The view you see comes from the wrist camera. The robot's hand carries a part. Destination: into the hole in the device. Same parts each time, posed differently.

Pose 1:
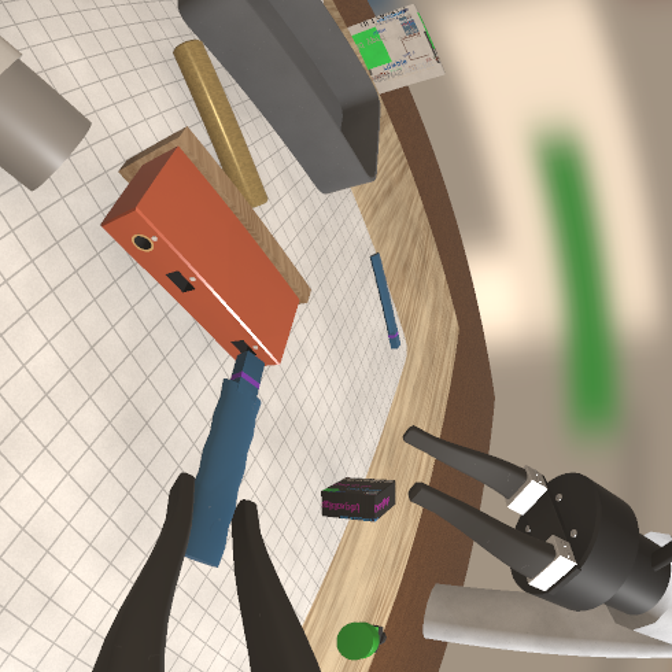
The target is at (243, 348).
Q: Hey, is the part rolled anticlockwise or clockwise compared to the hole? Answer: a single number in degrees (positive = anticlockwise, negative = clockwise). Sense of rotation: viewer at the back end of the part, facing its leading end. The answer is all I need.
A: 13
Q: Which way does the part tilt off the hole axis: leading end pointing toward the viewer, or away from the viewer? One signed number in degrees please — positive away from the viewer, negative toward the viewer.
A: 4
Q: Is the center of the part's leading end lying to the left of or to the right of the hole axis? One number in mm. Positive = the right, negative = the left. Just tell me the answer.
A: 4.4
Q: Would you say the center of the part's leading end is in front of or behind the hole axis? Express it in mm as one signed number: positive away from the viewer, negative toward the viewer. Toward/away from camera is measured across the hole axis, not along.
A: 1.7

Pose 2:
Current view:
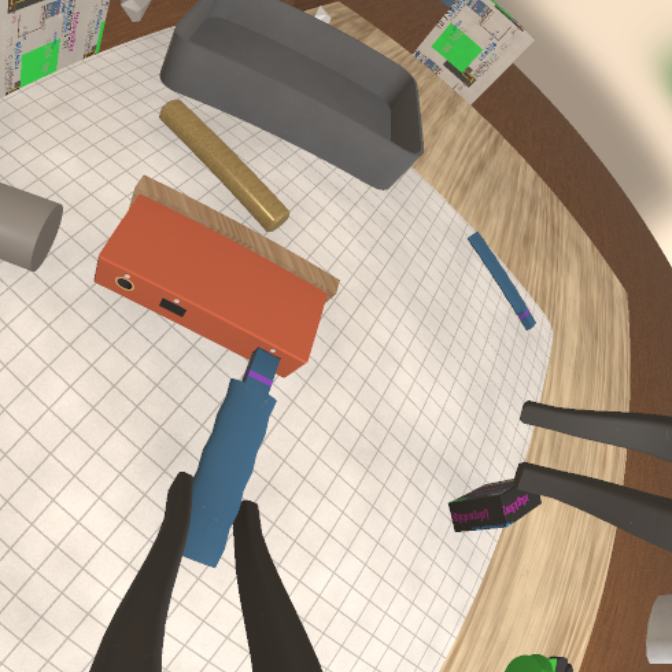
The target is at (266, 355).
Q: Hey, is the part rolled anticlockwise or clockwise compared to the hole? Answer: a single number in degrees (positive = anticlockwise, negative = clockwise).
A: 0
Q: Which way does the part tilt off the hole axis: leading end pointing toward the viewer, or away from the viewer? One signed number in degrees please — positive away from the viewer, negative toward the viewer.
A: 0
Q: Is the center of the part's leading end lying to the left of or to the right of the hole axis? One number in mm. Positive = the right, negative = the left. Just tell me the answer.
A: 0.0
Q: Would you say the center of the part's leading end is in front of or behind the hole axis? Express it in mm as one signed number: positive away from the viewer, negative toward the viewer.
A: 0.0

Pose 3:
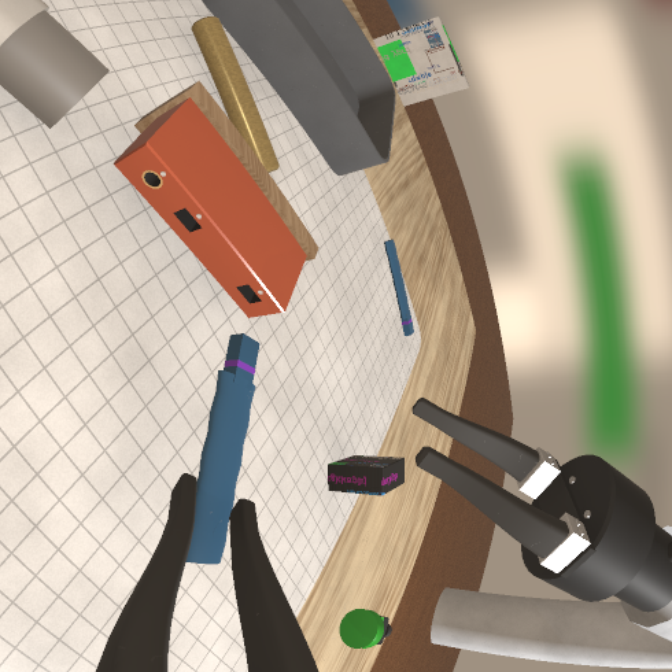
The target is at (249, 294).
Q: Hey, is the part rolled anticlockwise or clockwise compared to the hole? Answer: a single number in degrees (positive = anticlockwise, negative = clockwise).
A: 0
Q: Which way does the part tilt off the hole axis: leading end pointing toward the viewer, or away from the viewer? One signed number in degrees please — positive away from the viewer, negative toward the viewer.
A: -11
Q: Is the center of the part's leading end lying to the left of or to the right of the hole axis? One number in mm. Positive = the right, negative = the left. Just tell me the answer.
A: 6.0
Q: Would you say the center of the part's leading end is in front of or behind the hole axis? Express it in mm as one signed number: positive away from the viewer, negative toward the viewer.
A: -5.5

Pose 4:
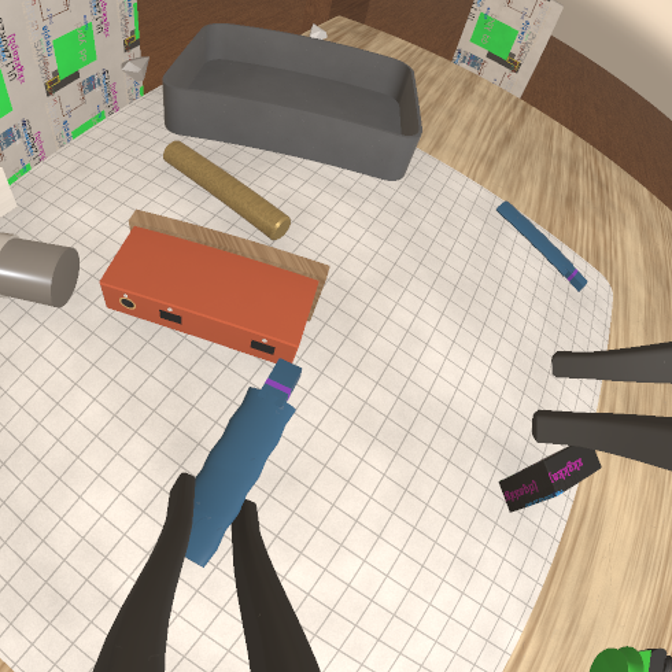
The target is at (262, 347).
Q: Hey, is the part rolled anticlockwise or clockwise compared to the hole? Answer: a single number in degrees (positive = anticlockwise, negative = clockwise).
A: 7
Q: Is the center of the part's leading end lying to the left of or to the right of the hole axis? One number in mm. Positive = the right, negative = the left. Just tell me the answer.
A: 13.6
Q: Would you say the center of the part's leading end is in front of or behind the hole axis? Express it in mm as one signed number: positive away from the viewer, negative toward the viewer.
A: -7.2

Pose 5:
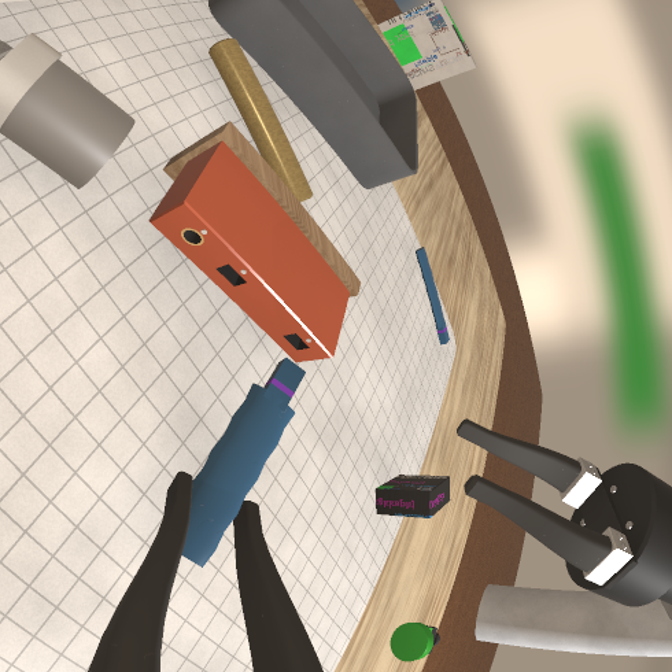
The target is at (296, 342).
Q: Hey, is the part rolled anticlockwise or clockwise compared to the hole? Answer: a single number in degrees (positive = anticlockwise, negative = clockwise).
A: 26
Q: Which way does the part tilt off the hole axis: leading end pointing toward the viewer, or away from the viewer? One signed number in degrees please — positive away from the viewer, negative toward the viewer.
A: -1
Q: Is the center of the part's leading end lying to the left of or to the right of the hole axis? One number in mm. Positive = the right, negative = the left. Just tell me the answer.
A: 1.6
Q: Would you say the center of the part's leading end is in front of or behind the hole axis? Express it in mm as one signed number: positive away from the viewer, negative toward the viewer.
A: 0.5

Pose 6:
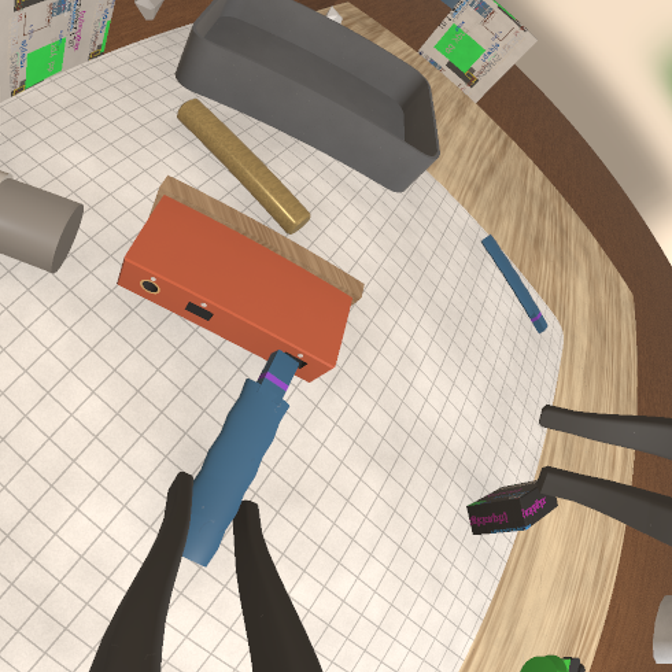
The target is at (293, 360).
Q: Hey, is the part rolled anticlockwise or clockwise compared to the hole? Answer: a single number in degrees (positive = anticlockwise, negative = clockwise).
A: -5
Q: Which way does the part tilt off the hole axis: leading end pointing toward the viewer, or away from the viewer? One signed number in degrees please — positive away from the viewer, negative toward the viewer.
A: -5
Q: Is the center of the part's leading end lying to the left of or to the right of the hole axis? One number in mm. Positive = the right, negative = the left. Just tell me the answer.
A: -3.2
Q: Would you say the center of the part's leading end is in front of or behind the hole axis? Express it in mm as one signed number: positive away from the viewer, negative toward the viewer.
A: -3.3

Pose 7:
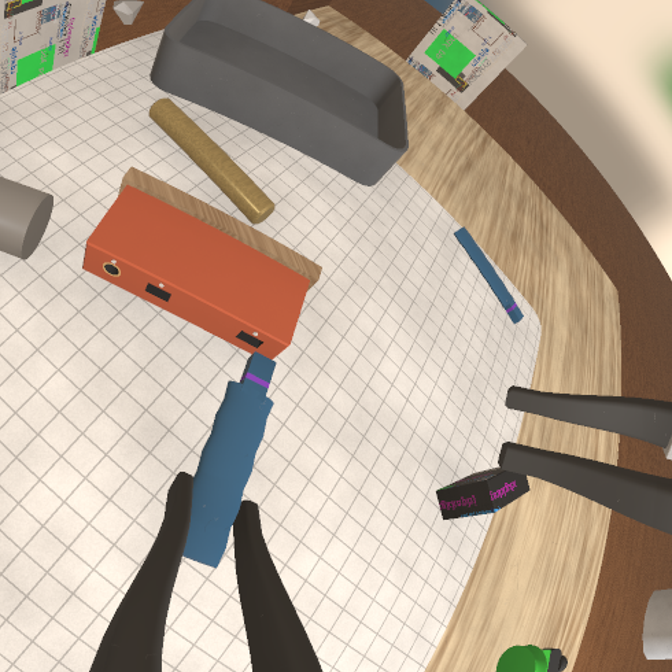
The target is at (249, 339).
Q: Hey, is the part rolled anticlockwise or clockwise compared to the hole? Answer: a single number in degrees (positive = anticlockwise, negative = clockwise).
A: 0
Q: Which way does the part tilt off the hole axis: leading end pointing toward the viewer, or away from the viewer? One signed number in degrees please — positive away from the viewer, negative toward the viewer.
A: 3
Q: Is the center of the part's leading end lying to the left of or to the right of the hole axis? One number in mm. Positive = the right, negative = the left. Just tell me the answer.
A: 7.9
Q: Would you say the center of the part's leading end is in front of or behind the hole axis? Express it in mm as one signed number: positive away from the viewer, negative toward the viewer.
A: 2.3

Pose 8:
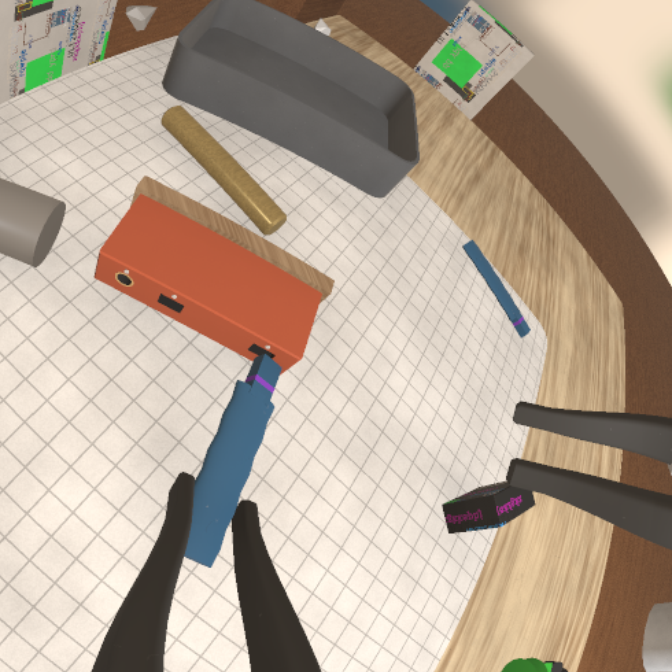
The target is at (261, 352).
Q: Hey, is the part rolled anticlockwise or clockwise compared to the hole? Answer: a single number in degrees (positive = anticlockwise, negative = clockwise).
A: -16
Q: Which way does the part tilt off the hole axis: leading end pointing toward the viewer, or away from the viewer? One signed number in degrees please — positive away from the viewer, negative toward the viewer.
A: 2
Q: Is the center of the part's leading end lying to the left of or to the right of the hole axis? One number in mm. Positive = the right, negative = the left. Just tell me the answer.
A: 4.2
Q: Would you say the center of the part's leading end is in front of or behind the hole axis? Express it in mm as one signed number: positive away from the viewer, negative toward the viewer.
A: 1.3
